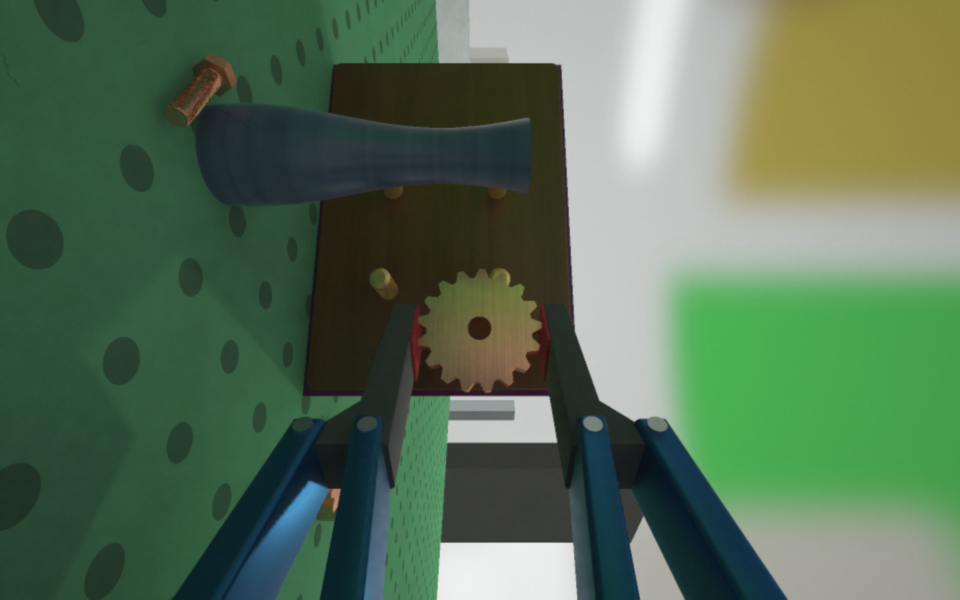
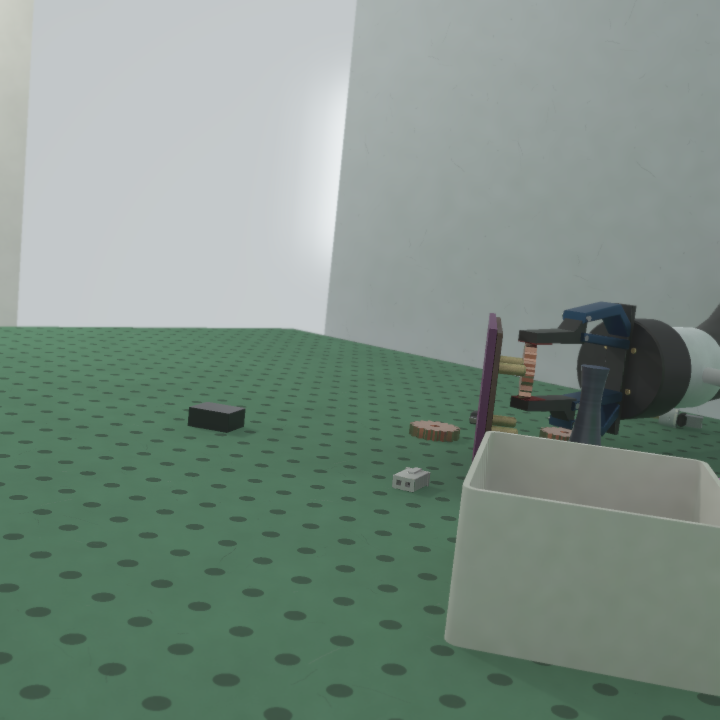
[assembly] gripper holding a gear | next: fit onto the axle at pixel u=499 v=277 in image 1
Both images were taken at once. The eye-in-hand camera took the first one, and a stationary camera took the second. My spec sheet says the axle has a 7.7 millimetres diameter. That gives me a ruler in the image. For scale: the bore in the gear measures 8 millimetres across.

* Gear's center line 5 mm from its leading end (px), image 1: [479, 330]
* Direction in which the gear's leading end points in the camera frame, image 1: [0.01, 0.25, 0.97]
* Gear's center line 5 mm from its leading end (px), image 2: [528, 370]
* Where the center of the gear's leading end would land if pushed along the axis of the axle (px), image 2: [521, 370]

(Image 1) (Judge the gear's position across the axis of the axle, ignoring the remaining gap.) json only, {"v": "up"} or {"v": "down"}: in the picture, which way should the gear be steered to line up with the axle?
{"v": "up"}

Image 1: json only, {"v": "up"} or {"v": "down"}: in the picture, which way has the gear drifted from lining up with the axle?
{"v": "down"}
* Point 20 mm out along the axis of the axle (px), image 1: [502, 258]
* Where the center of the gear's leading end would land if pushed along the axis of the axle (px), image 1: [479, 332]
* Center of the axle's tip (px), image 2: [523, 363]
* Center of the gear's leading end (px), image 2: [521, 370]
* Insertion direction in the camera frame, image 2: [-0.99, -0.12, 0.12]
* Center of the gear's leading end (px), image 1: [479, 332]
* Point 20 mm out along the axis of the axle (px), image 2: [551, 366]
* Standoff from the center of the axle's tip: 0.3 mm
